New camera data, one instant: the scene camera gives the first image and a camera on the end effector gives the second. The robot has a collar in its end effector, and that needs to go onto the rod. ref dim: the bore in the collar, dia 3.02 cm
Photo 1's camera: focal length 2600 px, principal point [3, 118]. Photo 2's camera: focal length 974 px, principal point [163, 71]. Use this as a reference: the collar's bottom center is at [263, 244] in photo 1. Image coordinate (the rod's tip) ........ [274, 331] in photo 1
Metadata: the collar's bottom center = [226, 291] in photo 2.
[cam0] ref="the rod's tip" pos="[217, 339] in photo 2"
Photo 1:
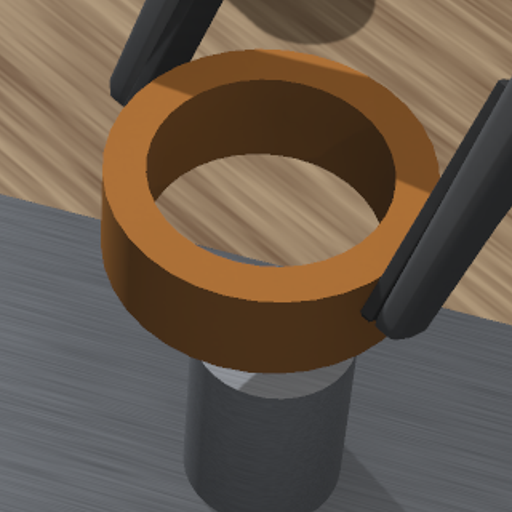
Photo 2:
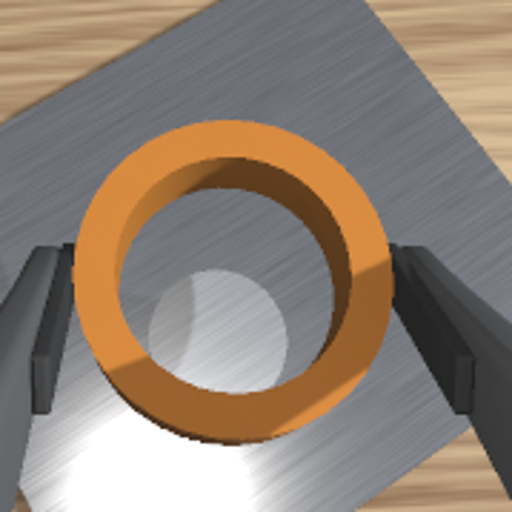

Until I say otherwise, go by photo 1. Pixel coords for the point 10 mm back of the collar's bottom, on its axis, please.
[268, 191]
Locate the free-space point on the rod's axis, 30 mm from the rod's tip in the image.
[290, 180]
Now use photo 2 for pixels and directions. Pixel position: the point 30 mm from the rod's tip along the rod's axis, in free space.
[230, 303]
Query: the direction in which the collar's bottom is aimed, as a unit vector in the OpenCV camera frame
[0.00, 0.41, 0.91]
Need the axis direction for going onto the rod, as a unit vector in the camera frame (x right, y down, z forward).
[0.00, 0.41, 0.91]
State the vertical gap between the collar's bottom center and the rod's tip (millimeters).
20
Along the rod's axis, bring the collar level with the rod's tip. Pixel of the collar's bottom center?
[218, 316]
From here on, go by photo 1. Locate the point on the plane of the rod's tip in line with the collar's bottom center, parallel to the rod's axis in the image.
[254, 343]
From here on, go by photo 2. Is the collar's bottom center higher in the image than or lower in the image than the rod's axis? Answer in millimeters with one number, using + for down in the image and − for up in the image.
-3
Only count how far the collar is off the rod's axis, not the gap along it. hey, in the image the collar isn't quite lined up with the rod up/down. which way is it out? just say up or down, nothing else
up
